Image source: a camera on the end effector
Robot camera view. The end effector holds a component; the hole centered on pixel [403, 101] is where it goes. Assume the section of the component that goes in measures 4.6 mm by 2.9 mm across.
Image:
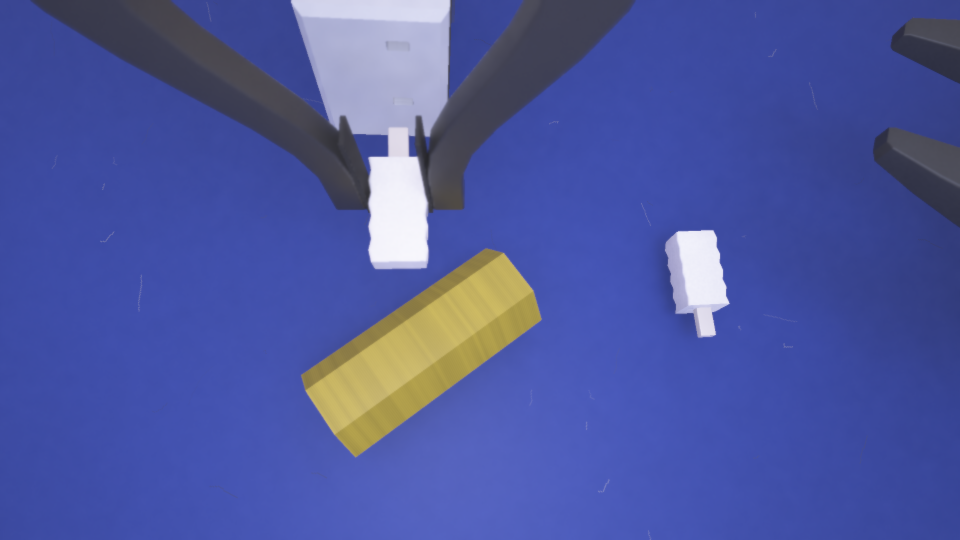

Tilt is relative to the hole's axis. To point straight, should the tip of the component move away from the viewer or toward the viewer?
away
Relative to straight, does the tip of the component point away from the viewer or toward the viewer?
toward
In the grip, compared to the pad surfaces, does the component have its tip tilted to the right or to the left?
Left
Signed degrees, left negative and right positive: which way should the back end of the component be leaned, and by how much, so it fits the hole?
-3°
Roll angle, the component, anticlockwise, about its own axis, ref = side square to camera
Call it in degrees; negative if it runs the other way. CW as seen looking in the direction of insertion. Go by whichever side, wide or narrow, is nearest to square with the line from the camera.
3
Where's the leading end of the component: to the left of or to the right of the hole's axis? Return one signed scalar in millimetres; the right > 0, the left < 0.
-0.8
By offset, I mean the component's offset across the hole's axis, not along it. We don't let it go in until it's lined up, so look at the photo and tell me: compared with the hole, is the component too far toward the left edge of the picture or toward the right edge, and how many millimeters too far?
Toward the left edge, 0.8 mm
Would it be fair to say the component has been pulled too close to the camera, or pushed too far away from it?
pulled
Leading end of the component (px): x=398, y=129
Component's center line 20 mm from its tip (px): x=399, y=214
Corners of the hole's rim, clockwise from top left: x=392, y=97, x=413, y=98, x=413, y=105, x=393, y=104
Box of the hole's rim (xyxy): [392, 97, 413, 105]
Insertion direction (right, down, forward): [0.00, -0.95, 0.30]
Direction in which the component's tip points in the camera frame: [-0.03, -0.99, 0.15]
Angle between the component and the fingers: 98°
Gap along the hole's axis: 12.4 mm
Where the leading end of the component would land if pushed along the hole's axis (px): x=400, y=83
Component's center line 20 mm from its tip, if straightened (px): x=394, y=210
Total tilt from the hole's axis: 9°
